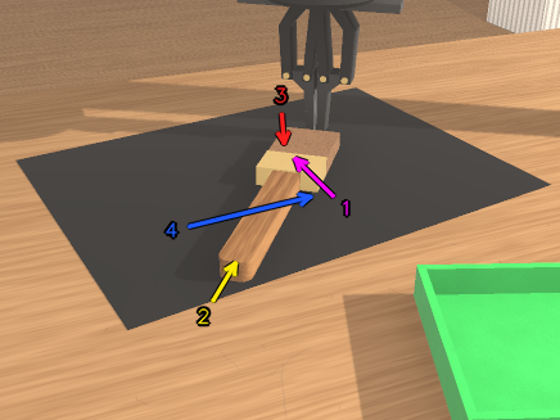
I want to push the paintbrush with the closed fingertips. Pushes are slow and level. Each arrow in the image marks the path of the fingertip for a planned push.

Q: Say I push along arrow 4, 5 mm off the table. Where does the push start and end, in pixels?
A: From [189, 226] to [310, 196]

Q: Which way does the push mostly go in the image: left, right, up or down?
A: right

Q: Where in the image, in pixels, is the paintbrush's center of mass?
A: [285, 181]

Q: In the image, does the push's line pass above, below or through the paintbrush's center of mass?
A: Below it

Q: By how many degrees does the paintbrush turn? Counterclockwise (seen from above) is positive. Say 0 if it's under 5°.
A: 27
